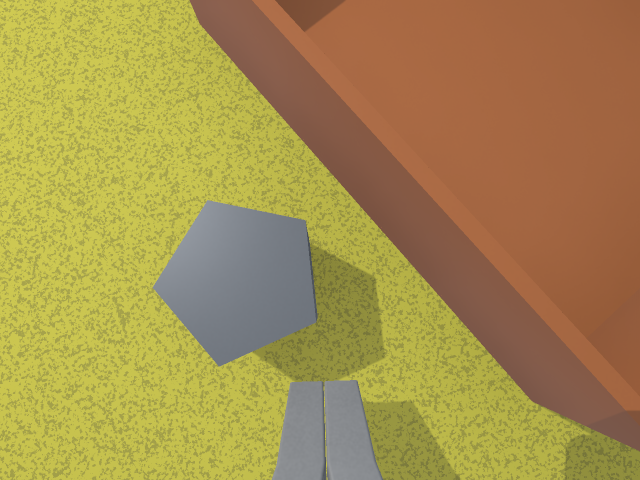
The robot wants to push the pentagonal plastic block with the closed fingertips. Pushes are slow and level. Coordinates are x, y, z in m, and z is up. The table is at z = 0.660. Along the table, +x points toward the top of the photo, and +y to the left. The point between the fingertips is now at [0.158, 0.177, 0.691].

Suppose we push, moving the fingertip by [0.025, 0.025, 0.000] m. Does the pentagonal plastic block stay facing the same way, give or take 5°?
No

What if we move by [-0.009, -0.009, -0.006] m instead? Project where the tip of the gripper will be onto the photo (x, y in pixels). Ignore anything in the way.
[358, 426]

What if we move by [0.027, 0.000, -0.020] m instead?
[323, 292]

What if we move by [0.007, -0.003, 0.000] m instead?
[337, 366]

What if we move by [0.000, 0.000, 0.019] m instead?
[324, 417]

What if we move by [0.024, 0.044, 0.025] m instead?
[107, 299]

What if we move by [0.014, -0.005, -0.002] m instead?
[345, 339]

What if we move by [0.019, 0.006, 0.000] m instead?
[301, 321]
